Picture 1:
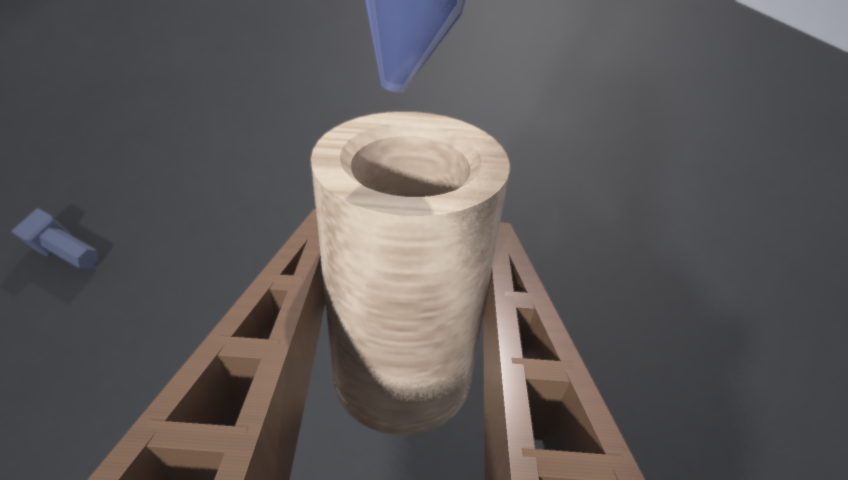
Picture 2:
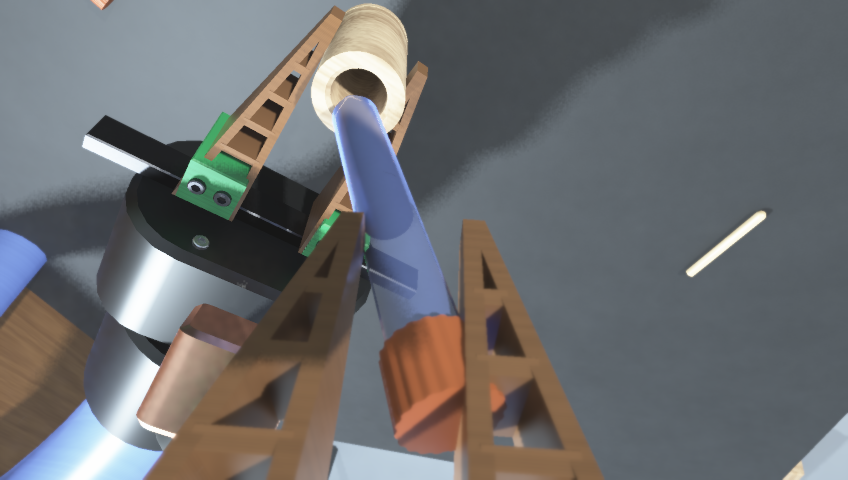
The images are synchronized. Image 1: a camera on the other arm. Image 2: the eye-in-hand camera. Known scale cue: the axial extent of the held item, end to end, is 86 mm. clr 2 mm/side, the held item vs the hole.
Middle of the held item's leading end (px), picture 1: (392, 87)
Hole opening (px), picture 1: (411, 156)
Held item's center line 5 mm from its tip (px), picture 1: (403, 42)
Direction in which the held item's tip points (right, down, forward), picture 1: [-0.25, 0.81, 0.54]
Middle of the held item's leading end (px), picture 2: (350, 100)
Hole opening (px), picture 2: (358, 98)
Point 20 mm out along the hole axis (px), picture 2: (350, 135)
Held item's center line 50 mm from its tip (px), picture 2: (390, 227)
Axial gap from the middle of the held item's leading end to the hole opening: 7.6 mm
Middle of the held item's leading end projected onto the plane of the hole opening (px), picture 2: (353, 87)
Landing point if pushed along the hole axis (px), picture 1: (392, 147)
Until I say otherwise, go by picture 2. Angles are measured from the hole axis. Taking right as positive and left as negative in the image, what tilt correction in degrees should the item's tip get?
12.9°
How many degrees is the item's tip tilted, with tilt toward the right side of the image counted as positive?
-12.9°
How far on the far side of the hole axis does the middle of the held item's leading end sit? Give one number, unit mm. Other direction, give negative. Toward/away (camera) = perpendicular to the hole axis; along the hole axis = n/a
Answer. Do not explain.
-2.3
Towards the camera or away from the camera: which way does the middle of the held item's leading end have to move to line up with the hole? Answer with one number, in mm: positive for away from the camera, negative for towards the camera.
2.3
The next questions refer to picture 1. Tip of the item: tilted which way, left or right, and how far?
11.8° to the left
